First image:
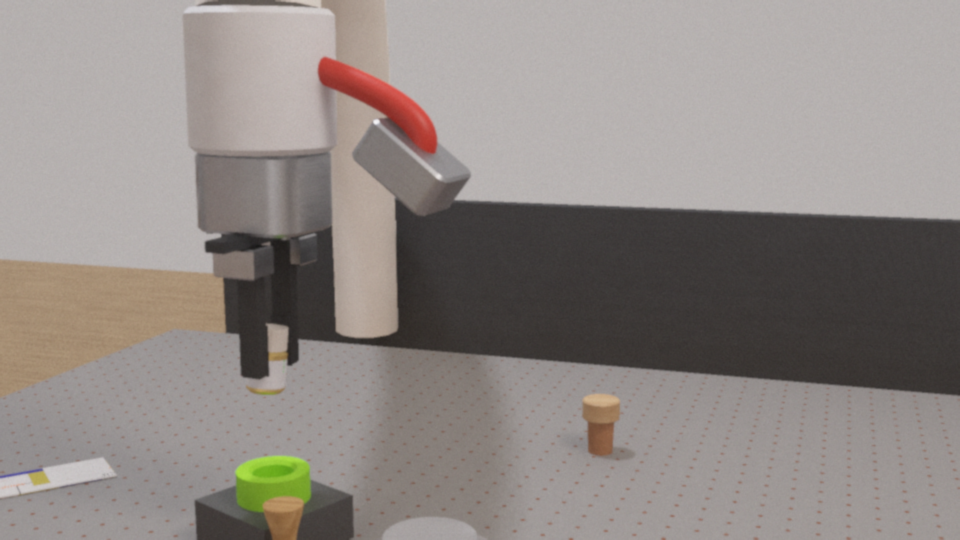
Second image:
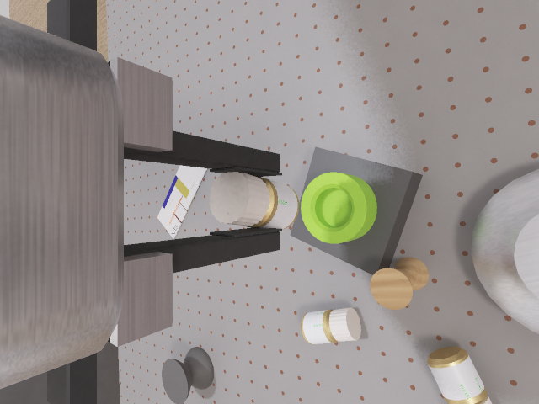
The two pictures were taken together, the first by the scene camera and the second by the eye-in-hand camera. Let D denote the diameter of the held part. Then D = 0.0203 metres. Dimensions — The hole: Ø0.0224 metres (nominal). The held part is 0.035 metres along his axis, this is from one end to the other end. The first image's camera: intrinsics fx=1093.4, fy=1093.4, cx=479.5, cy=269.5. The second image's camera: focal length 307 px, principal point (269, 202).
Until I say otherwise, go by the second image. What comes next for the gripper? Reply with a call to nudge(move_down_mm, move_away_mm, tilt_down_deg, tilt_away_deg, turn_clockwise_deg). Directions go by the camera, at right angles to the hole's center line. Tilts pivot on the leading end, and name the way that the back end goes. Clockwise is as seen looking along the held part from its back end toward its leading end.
nudge(0.9, -3.4, 7, 3, 0)
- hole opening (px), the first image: (272, 468)
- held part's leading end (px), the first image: (265, 391)
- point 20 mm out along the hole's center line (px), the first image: (271, 433)
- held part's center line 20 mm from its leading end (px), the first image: (267, 354)
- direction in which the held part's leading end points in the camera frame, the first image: [-0.09, 0.99, 0.09]
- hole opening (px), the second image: (331, 207)
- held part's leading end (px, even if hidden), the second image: (281, 207)
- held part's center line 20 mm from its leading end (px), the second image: (254, 201)
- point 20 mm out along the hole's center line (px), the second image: (313, 208)
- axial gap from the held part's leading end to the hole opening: 42 mm
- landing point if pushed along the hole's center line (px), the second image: (325, 206)
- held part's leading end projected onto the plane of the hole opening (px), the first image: (268, 467)
